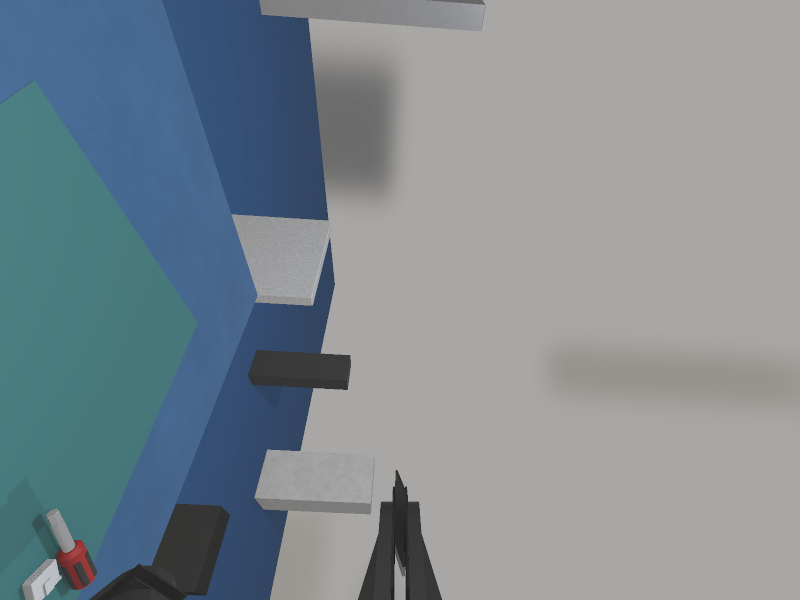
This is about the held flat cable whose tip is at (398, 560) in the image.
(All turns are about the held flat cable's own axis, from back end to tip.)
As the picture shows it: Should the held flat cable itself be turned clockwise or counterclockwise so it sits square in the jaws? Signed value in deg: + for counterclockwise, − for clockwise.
-16.8

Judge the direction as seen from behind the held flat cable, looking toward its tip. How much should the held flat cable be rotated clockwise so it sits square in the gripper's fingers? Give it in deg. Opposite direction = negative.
16.8

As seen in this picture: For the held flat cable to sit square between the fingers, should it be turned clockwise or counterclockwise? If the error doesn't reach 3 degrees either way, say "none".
Clockwise

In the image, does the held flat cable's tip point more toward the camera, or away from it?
Away
